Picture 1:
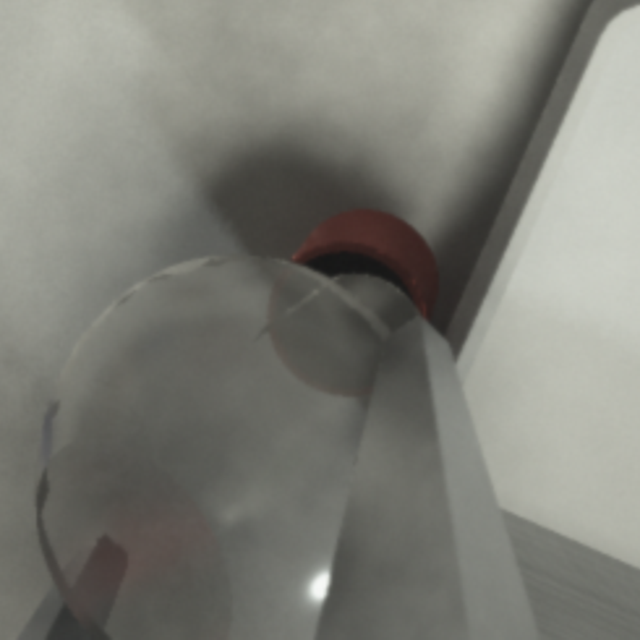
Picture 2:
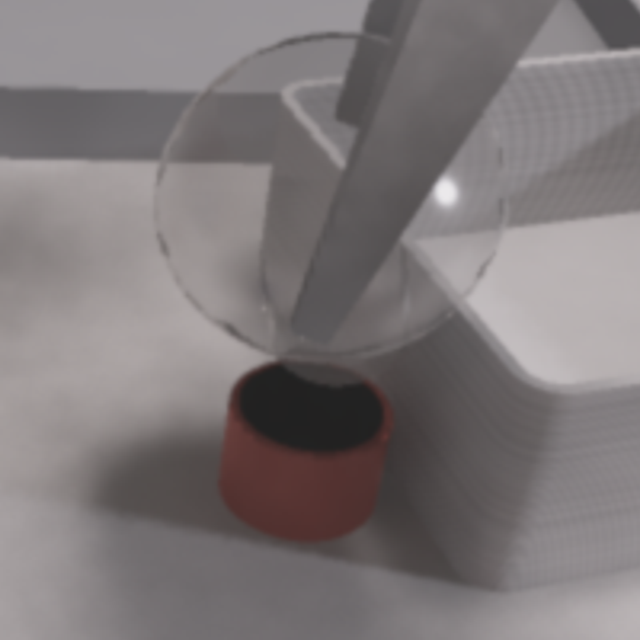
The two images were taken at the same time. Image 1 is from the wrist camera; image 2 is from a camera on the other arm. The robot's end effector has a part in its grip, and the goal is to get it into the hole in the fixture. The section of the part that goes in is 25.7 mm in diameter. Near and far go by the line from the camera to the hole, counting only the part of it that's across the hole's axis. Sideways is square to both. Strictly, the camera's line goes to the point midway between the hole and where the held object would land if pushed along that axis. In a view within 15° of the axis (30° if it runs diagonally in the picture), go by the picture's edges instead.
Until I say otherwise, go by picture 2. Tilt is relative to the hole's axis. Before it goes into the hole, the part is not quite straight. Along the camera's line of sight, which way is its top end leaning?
Toward the camera
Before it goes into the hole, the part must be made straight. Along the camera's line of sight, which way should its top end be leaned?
Away from the camera
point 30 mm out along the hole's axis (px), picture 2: (334, 269)
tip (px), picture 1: (371, 339)
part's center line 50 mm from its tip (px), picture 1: (168, 523)
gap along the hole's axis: 12.6 mm
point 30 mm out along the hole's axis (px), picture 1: (305, 401)
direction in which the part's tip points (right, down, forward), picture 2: [0.19, 0.55, 0.82]
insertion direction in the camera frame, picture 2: [-0.04, 0.77, 0.64]
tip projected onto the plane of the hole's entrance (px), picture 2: (329, 386)
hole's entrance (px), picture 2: (311, 405)
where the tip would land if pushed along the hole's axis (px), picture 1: (383, 310)
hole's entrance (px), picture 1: (346, 320)
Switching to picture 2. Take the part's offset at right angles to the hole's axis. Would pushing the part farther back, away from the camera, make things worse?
Yes
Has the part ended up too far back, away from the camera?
Yes
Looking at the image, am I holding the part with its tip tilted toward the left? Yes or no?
No
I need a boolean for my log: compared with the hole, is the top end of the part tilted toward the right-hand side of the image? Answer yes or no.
no
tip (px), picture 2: (339, 331)
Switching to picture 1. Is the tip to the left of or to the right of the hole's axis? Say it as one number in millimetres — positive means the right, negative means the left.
5.7
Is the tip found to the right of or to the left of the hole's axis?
right
